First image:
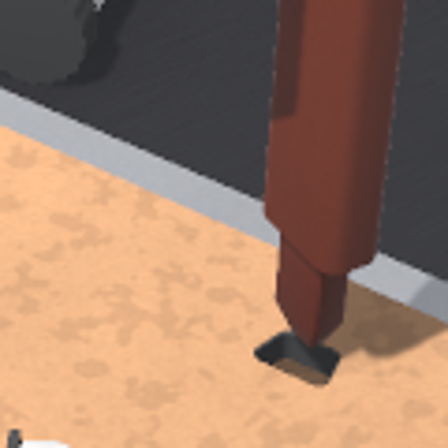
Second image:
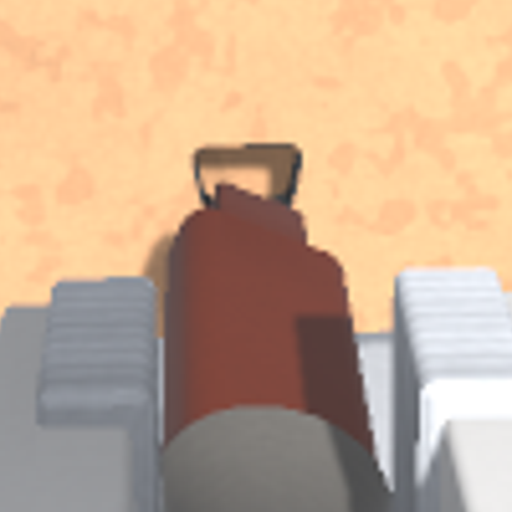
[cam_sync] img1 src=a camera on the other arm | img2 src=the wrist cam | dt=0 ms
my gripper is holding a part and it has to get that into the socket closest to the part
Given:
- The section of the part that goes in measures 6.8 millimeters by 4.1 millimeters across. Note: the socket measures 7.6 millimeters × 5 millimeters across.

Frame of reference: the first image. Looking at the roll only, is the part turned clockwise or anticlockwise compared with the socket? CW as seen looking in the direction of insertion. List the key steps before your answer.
Across its tip, its midline runs from (299, 337) to (319, 329)
Matched to the socket, that would run from (302, 340) to (315, 327)
So it's rolled about 24° clockwise
So: Clockwise
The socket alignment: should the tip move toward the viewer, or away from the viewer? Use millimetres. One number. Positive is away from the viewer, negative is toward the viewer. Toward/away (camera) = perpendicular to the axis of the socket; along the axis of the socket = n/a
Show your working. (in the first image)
The first image: tip at (309, 333), socket at (300, 356)
The second image: tip at (250, 208), socket at (247, 180)
Let g be the gap along the axis, d the offset away from the first image's camera, and s the offset to the right in the first image
s ≈ 0.7 mm
In the first image it looks 2.2 mm out along the axis: 0.74 g + 0.67 d = 2.2
In the second image it looks 2.0 mm out along the axis: 0.33 g + 0.86 d + 0.38 s = 2.0
Solving: g = 1.8 mm, d = 1.3 mm
So: -1.3
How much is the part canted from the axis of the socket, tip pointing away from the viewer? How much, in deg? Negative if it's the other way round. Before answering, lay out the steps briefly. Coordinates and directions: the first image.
If it were straight, the part would be seen about 49° from end-on
It's seen about 49° from end-on
Its back end leans 49 - 49 = 0°
So: 0
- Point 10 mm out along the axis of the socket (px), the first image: (306, 274)
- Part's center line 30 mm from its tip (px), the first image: (335, 68)
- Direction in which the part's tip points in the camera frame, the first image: [-0.06, 0.75, 0.66]
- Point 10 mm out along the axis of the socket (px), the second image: (252, 227)
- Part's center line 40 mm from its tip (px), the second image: (270, 454)
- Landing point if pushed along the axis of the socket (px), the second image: (249, 200)
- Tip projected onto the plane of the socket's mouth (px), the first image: (308, 347)
